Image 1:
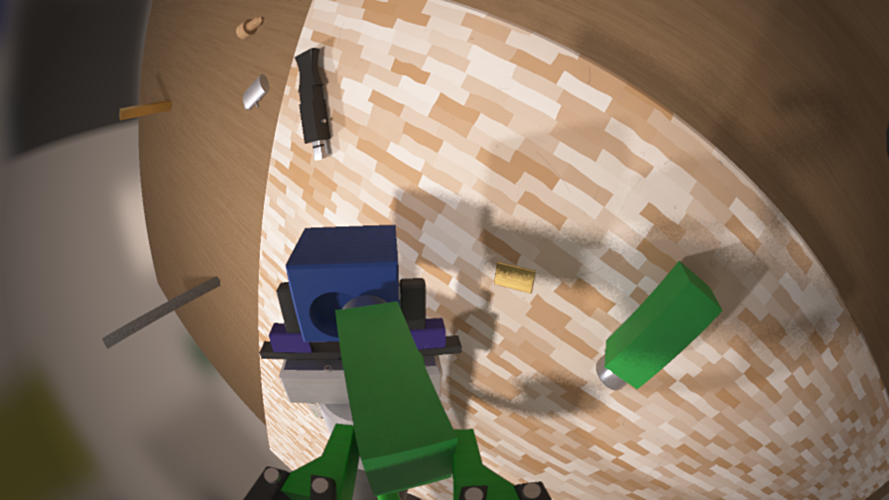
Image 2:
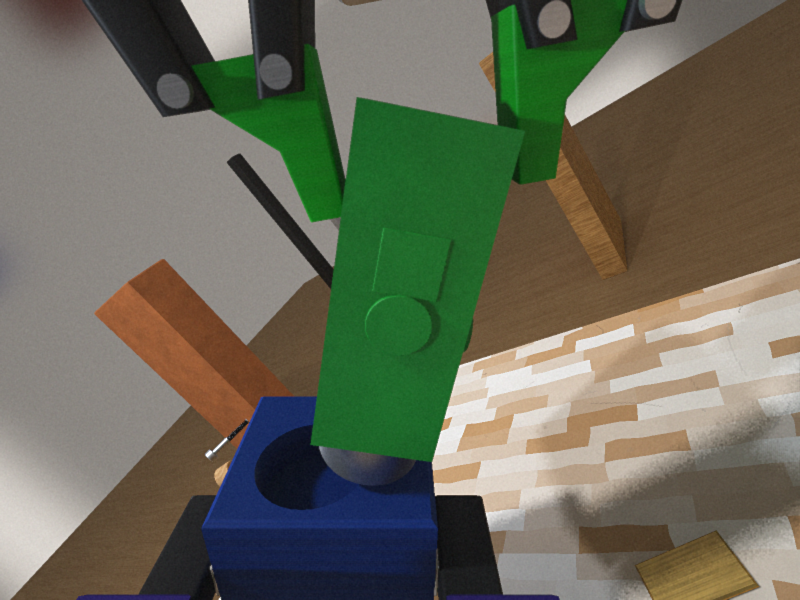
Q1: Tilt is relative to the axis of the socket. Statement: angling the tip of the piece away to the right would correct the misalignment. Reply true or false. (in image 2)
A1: true

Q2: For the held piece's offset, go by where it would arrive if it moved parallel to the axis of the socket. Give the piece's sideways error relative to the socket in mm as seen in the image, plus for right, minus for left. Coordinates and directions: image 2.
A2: +13.8 mm

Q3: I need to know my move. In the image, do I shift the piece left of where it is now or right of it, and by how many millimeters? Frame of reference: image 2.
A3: Left of it, 13.8 mm

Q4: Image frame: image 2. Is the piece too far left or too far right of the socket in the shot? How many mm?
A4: Right, 13.8 mm
